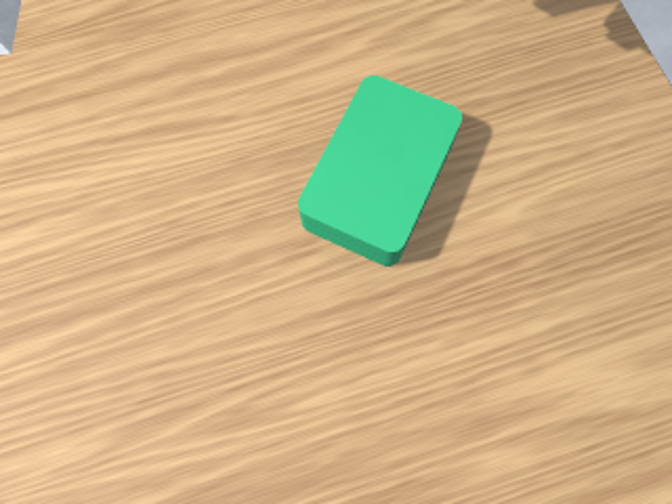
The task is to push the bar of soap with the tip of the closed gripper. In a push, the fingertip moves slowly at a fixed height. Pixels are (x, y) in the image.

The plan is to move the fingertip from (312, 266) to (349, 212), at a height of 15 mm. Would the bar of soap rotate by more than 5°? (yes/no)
no
